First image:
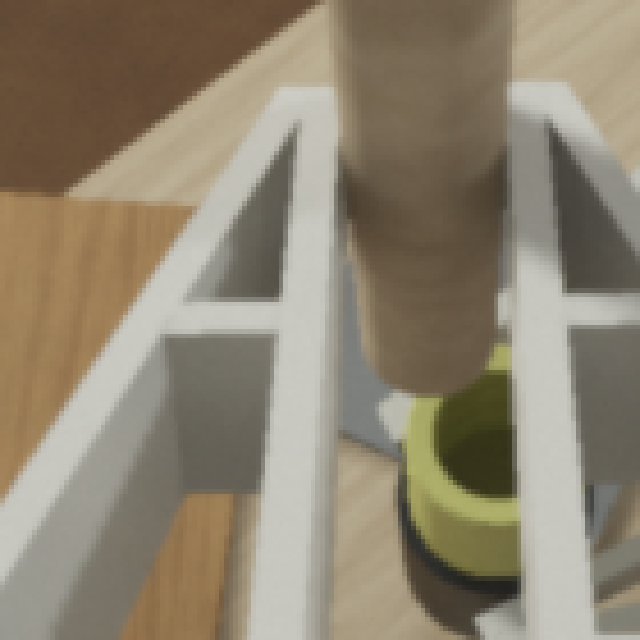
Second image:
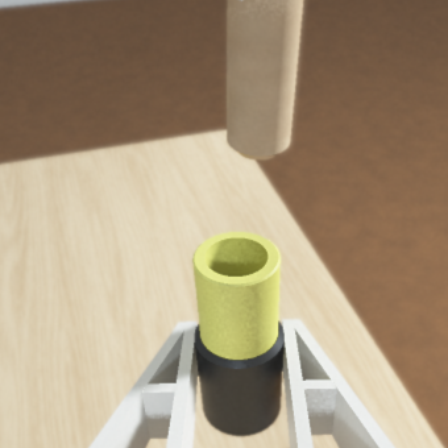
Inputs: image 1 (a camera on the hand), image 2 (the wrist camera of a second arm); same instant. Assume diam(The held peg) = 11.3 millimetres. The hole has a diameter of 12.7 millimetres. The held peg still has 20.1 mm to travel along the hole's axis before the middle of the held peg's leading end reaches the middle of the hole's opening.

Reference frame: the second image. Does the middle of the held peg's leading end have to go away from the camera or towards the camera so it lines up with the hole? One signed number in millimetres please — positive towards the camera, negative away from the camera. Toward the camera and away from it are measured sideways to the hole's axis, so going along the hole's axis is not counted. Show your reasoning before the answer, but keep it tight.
The second image: tip at (257, 149), hole at (236, 256)
The first image: tip at (429, 342), hole at (499, 434)
Let g be the gap along the axis, d the offset away from the second image's camera, and s the offset to the right in the second image
s ≈ 4.4 mm
In the second image it looks 18.8 mm out along the axis: 0.79 g + 0.61 d - 0.01 s = 18.8
In the first image it looks -6.3 mm across the axis (right is positive): -0.88 d - 0.47 s = -6.3
Solving: g = 20.1 mm, d = 4.8 mm
Answer: 4.8
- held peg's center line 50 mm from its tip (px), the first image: (421, 34)
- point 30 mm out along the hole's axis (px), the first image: (506, 325)
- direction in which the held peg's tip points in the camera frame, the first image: [-0.04, 0.45, 0.89]
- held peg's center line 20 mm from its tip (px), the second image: (263, 28)
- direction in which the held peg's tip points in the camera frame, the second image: [-0.03, 0.67, 0.74]
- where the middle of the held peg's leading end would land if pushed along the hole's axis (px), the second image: (258, 241)
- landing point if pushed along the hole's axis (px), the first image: (432, 413)
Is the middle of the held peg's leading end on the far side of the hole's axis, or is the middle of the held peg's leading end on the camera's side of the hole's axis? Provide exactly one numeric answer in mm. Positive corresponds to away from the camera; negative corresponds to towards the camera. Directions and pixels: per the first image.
2.0
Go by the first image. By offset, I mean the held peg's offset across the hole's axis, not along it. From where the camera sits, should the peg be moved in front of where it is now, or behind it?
in front
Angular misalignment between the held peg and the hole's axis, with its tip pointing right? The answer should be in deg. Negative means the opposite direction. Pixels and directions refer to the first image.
0
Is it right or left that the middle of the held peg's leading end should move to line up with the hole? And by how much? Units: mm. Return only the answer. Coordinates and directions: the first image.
right, 6.2 mm
